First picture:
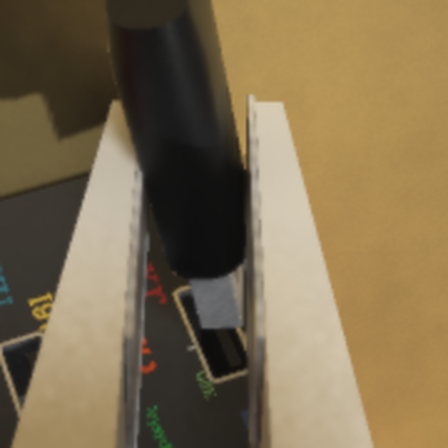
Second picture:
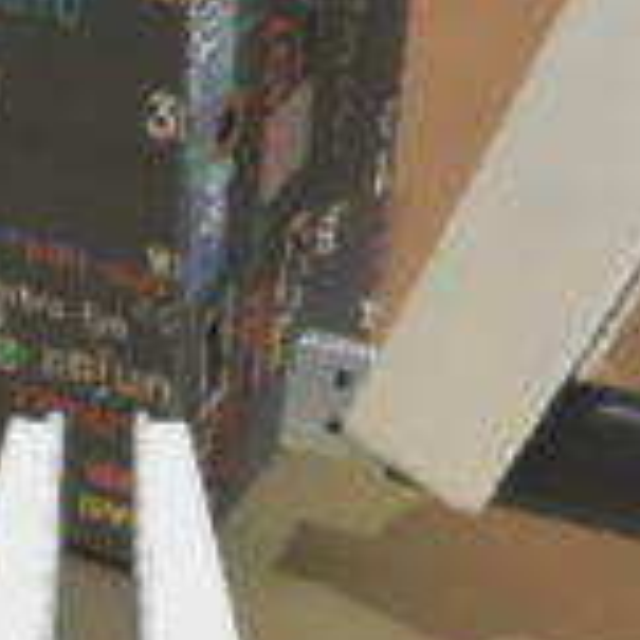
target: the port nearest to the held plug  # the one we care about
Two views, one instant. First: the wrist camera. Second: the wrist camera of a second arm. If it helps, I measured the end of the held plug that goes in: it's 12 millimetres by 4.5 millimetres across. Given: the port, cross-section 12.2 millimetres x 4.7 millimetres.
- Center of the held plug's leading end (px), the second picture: [292, 386]
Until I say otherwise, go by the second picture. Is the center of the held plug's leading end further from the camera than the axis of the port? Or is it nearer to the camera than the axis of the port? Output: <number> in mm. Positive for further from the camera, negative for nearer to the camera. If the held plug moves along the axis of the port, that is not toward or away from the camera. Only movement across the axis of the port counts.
-0.6
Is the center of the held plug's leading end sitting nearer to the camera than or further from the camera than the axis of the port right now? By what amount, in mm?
0.6 mm nearer
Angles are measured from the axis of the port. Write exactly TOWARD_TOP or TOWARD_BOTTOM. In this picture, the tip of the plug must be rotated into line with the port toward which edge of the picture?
TOWARD_TOP
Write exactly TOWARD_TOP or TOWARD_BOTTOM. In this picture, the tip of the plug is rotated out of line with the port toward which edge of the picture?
TOWARD_BOTTOM
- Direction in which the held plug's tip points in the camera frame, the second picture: [-0.94, -0.23, 0.23]
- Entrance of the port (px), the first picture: [214, 329]
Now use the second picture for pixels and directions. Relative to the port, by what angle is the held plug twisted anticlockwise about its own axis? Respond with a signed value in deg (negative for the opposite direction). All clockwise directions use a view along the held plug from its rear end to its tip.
-21
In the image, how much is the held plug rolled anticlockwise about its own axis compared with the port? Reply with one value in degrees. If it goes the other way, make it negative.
-21
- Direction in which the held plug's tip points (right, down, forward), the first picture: [0.12, 0.59, 0.79]
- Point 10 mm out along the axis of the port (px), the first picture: [215, 281]
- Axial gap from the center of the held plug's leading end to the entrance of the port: 9.6 mm
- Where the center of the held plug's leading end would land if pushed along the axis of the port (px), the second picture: [211, 361]
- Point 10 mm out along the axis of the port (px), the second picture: [298, 383]
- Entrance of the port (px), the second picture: [214, 358]
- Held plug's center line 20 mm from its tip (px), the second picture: [473, 428]
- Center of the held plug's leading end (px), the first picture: [221, 280]
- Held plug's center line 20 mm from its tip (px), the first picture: [196, 174]
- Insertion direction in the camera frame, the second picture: [-0.89, -0.29, 0.36]
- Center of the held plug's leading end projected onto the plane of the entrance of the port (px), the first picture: [220, 327]
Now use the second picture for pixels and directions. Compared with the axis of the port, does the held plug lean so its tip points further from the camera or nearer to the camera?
Nearer
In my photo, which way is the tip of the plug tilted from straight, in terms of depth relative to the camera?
Toward the camera
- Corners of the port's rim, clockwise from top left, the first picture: [176, 293], [214, 281], [253, 367], [213, 380]
